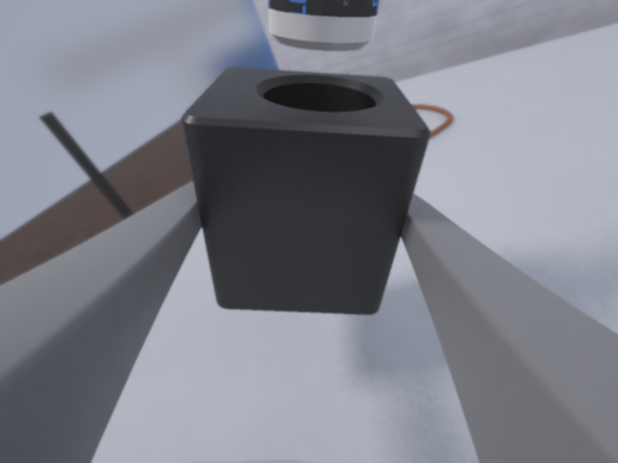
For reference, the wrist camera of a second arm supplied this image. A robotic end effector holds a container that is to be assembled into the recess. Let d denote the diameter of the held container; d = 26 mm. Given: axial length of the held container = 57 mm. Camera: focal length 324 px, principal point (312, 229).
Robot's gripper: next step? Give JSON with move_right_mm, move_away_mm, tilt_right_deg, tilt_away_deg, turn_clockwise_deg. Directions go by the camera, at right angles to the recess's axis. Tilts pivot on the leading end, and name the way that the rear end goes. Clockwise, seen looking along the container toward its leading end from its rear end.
{"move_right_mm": 0.7, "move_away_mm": 1.3, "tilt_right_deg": 0, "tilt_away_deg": 0, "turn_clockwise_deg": 0}

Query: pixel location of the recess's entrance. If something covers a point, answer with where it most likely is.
(320, 90)

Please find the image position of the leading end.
(320, 42)

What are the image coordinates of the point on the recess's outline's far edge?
(321, 76)

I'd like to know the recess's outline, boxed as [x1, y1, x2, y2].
[262, 76, 377, 109]

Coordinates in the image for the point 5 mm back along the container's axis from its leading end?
(322, 19)

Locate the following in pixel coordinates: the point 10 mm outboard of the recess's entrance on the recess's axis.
(323, 50)

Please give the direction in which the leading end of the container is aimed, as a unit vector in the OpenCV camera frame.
[-0.06, 0.78, 0.62]

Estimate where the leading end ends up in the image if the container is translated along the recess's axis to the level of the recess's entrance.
(317, 91)
